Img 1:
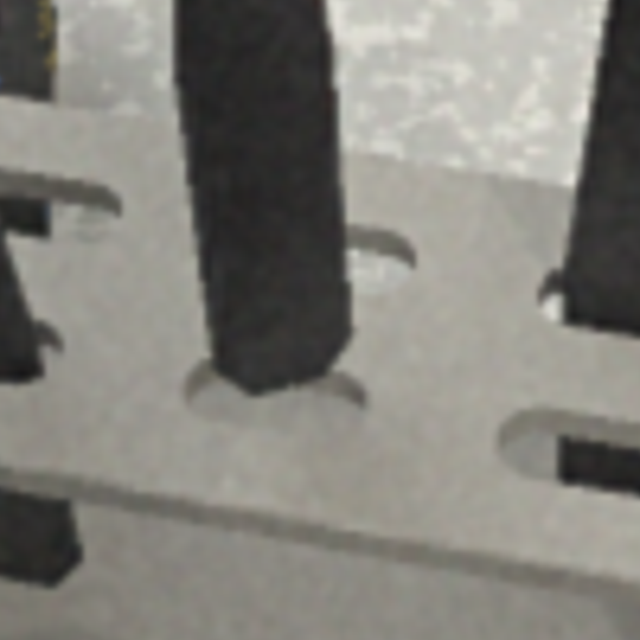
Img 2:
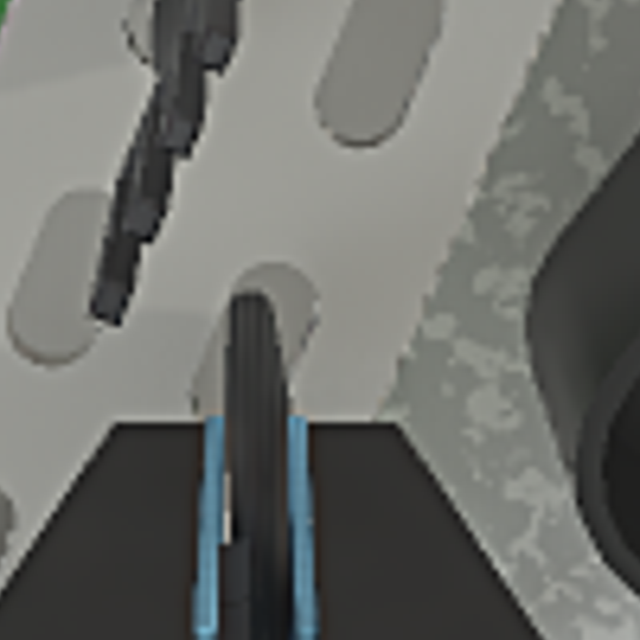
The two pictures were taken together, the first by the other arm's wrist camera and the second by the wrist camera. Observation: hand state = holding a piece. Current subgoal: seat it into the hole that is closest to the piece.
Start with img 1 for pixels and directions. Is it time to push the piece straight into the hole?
Not yet. Roll the piece 33° clockwise, as seen from its back end. Then push it straight in.

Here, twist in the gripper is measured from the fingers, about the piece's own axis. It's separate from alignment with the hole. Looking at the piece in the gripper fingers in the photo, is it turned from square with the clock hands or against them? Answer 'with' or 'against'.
against

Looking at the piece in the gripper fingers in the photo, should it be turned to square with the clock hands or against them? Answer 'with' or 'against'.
with
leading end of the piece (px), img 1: (285, 378)
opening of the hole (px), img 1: (275, 396)
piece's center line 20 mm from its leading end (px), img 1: (269, 217)
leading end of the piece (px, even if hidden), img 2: (259, 348)
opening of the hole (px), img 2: (254, 351)
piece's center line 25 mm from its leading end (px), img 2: (259, 437)
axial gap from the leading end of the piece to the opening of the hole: 3 mm
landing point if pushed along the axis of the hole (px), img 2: (259, 339)
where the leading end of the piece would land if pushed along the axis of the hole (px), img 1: (287, 398)

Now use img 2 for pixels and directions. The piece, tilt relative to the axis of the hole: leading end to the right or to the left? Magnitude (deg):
0°
